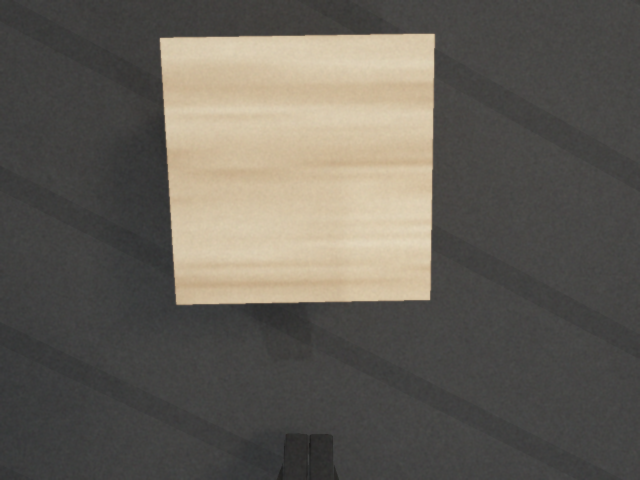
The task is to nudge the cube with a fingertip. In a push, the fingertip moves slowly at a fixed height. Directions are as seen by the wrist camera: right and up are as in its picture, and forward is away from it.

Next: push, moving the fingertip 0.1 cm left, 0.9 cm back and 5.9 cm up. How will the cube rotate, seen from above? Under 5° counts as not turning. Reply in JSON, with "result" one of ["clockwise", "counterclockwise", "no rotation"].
{"result": "no rotation"}

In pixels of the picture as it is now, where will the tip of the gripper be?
(304, 228)
